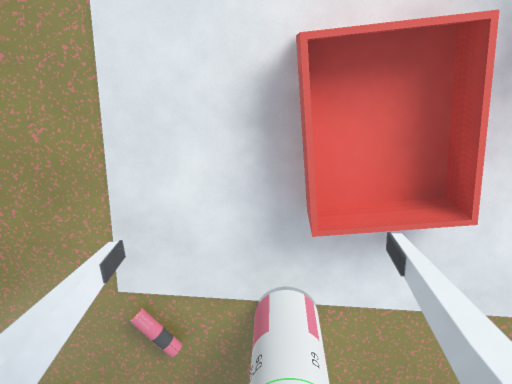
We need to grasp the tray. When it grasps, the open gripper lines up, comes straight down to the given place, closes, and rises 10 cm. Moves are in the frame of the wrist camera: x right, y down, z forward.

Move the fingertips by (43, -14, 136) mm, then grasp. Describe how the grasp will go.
It's held firmly, and lifts cleanly.

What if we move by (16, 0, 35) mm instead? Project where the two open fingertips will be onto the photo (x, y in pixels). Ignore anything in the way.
(189, 236) and (396, 230)

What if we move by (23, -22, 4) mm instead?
(192, 186) and (449, 176)

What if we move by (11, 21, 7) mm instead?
(160, 302) and (410, 297)

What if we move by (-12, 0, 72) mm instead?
(148, 228) and (315, 223)

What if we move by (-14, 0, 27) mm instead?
(112, 238) and (327, 232)

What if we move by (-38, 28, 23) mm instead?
(52, 308) and (270, 304)

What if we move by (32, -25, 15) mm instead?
(220, 176) and (457, 167)
